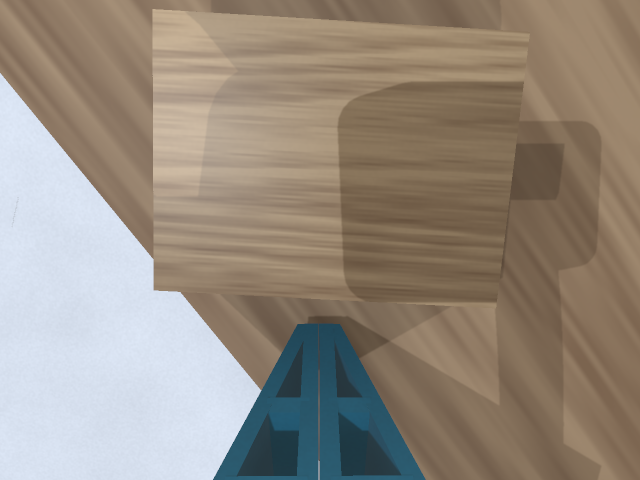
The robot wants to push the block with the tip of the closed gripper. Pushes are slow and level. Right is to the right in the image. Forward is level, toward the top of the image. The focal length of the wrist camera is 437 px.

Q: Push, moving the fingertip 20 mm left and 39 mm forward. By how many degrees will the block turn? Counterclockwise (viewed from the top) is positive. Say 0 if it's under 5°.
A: -34

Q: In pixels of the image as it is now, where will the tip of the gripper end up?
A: (231, 192)

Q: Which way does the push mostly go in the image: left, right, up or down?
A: up

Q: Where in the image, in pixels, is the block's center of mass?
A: (330, 167)

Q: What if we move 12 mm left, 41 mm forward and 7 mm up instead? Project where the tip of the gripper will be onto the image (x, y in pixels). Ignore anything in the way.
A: (260, 182)
